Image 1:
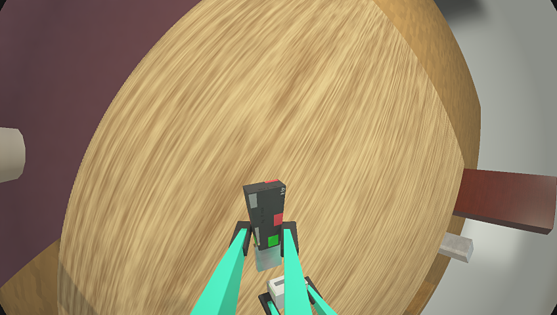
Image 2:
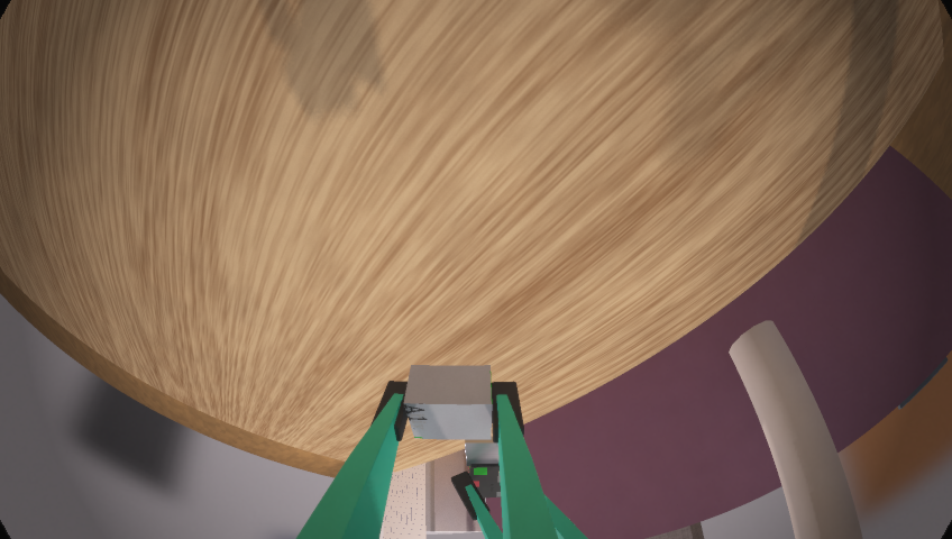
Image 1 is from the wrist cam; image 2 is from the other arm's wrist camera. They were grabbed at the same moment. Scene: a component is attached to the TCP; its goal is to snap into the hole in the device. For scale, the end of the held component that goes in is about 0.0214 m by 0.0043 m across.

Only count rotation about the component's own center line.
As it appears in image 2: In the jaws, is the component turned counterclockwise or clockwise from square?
clockwise
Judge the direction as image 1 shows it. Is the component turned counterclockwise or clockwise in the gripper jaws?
counterclockwise
